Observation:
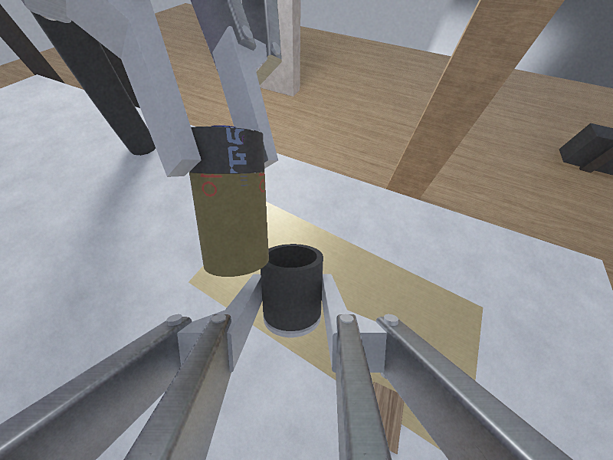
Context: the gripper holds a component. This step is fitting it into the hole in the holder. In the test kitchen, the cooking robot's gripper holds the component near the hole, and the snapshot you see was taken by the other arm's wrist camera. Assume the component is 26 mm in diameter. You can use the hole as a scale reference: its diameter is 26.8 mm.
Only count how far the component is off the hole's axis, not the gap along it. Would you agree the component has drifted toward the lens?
Yes

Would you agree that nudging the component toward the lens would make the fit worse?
Yes

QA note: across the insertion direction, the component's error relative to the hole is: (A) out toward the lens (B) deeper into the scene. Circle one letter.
A

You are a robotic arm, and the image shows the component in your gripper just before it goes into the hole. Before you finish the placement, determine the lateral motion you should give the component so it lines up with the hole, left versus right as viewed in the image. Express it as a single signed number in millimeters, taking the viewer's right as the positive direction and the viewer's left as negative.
+25 mm
